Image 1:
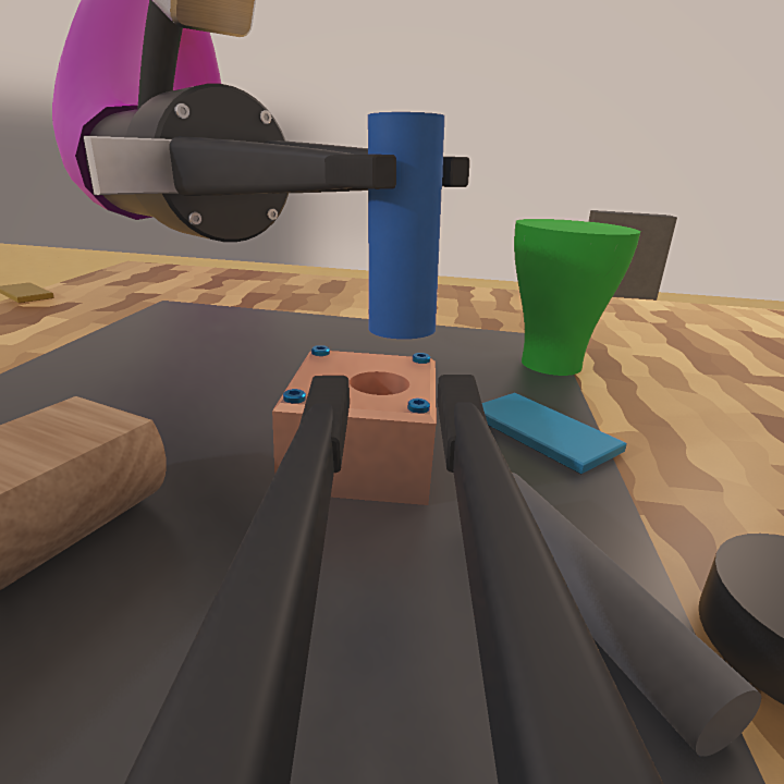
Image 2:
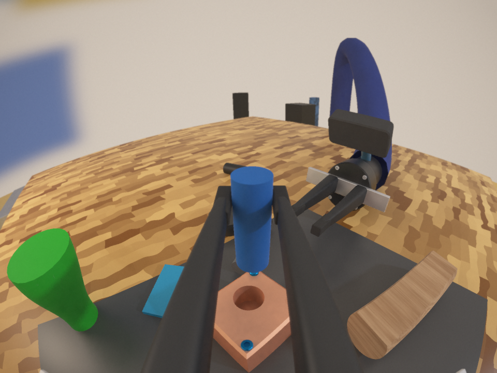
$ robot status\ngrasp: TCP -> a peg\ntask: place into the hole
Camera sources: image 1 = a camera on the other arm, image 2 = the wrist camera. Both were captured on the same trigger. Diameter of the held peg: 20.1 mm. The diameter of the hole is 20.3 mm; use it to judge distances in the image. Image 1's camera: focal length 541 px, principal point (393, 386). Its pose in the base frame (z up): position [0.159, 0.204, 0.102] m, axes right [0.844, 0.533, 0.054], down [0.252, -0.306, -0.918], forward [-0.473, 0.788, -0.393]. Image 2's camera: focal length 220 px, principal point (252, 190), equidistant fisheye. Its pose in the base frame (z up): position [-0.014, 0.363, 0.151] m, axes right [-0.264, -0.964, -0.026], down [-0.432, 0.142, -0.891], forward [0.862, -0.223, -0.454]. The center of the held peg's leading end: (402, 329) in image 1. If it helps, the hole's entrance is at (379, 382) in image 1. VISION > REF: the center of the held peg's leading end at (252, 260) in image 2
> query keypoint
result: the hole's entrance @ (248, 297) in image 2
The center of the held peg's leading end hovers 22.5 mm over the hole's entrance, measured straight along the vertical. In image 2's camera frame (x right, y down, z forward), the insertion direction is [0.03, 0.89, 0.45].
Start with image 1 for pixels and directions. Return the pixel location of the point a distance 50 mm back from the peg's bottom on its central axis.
(405, 147)

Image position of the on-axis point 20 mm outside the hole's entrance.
(382, 325)

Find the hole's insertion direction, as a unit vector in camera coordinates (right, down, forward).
[-0.05, 0.92, 0.39]

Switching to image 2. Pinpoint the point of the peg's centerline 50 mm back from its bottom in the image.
(252, 189)

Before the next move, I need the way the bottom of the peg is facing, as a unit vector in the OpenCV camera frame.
[0.01, 0.87, 0.49]

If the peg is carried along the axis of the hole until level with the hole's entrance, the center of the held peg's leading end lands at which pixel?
(253, 283)

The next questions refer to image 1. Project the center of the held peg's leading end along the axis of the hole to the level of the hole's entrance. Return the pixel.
(397, 397)

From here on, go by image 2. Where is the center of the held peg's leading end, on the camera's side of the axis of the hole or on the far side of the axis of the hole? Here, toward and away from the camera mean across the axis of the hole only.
Far side

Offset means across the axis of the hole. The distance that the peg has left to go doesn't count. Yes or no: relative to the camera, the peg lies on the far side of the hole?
Yes

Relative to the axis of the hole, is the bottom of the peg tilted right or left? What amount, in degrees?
Left, 1°

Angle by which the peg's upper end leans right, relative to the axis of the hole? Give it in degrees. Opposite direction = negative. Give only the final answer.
1

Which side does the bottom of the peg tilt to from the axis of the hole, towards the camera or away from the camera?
Away

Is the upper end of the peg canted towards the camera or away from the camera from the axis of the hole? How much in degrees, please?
Towards, 2°

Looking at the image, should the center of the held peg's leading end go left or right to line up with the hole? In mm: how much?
Left, 3.6 mm

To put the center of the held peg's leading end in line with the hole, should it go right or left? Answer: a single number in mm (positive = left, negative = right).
3.6

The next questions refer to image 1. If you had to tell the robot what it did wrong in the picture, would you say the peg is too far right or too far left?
I'd say it's too far right.

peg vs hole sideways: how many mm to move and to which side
6.2 mm, left
